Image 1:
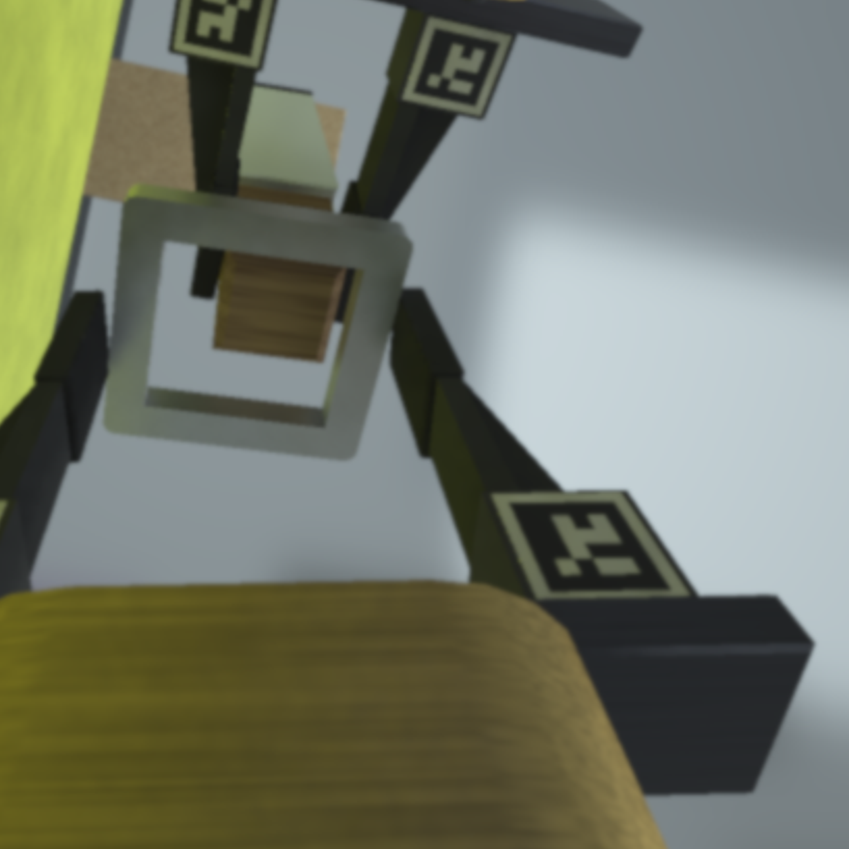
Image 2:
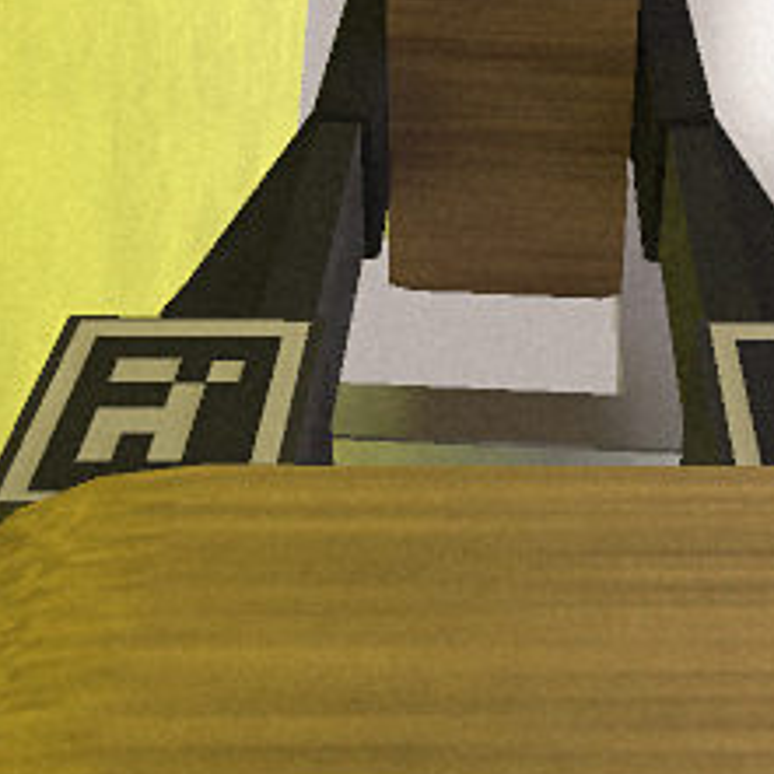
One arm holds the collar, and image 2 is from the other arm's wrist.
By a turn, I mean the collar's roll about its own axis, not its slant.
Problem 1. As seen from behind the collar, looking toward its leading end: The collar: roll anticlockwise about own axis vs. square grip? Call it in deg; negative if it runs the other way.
-9
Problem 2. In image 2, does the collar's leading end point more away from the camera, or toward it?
Toward
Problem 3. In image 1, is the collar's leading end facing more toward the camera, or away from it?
Away
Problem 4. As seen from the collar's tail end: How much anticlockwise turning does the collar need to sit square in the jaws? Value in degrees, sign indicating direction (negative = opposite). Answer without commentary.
+9
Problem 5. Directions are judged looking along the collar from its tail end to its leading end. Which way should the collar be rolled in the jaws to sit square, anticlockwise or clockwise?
Anticlockwise
